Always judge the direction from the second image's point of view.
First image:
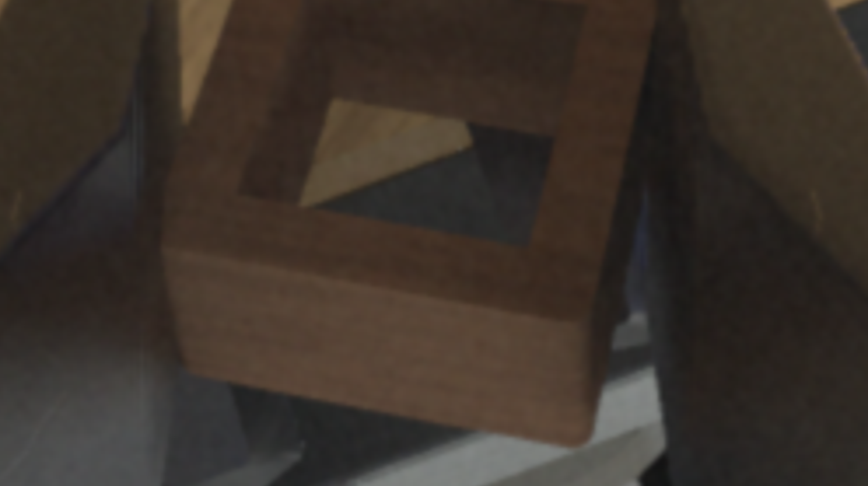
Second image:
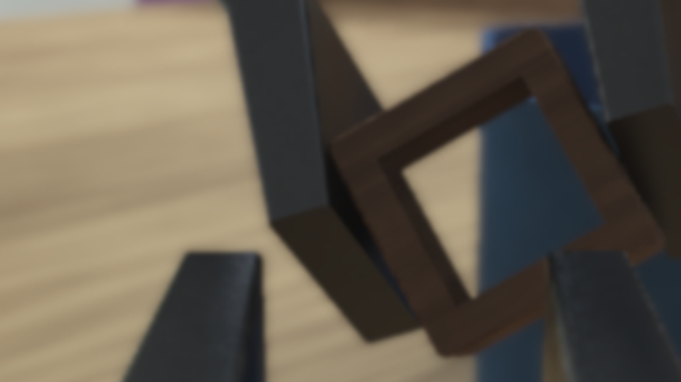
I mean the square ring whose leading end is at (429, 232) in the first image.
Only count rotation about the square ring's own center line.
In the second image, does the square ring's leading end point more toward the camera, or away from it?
Toward
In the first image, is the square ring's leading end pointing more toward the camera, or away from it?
Away
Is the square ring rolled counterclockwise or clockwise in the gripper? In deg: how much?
Counterclockwise, 14°
